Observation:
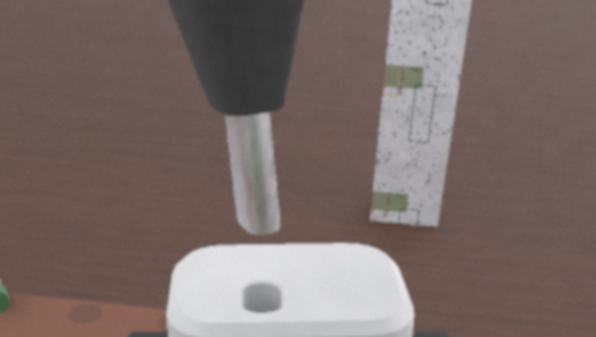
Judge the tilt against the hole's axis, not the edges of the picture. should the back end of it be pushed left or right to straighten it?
right
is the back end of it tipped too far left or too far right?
left
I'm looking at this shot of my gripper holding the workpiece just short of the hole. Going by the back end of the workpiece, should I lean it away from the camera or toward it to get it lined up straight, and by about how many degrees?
Toward the camera, 3°
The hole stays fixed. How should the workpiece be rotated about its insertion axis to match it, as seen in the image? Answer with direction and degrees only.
clockwise 18 degrees
